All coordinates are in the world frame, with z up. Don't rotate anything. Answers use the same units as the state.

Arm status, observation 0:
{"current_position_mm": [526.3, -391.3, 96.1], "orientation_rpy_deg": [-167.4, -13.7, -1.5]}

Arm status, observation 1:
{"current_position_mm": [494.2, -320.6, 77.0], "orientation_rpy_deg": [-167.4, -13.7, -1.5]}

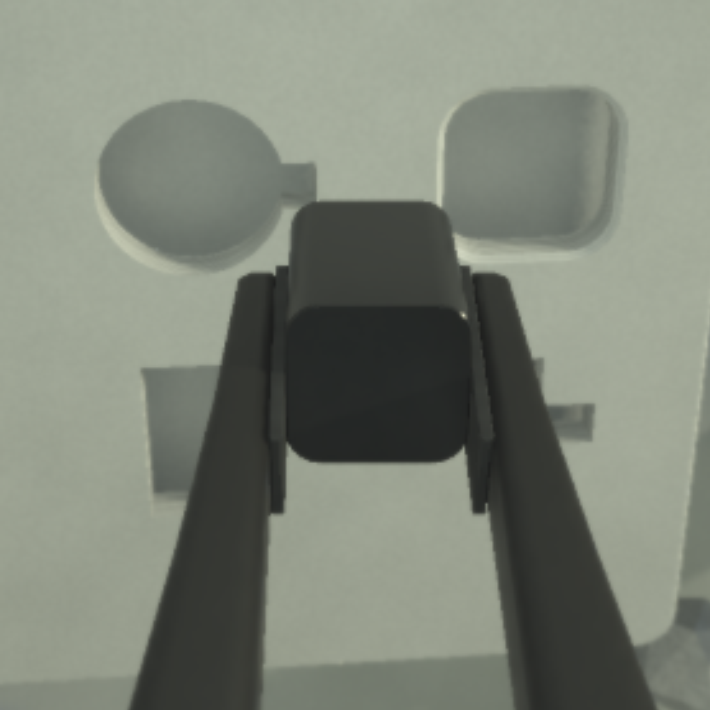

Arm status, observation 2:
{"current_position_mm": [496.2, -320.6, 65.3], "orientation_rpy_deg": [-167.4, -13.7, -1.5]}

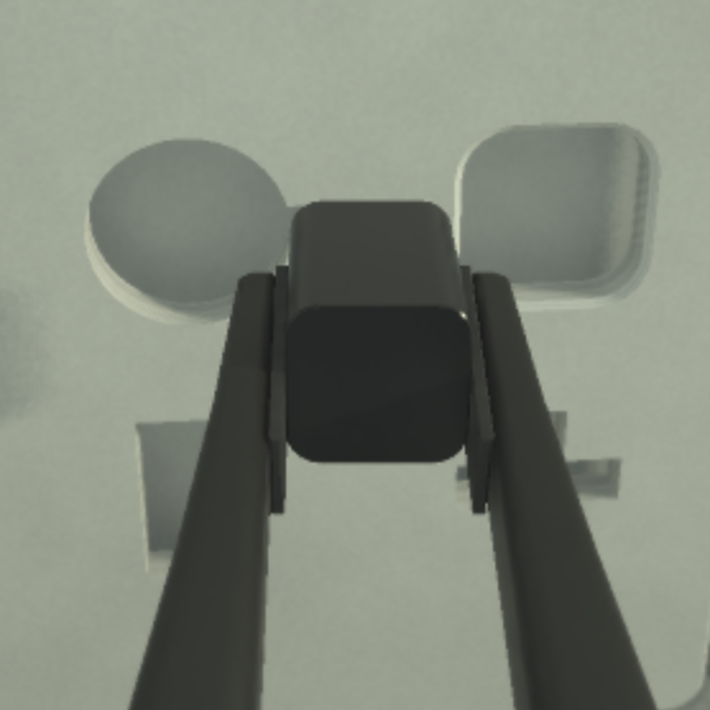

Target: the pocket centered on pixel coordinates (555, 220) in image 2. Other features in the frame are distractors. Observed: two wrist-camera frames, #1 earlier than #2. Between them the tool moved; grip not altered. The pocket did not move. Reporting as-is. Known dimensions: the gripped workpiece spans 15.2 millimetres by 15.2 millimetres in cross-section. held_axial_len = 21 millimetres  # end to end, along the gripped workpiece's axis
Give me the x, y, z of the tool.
[496.2, -320.6, 65.3]
